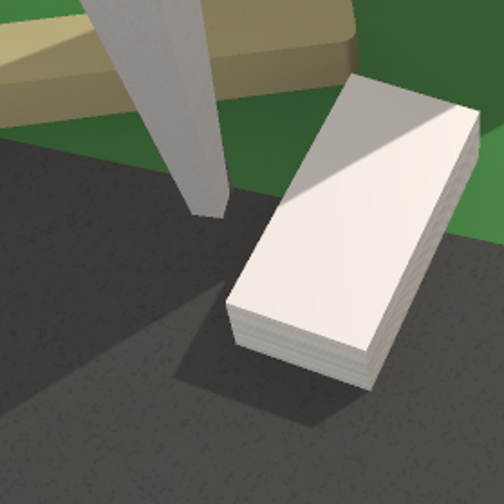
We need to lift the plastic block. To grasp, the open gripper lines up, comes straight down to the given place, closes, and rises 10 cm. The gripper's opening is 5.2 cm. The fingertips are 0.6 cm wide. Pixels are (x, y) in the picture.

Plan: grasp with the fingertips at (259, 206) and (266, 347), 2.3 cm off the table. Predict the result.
It slips out as the fingers close.
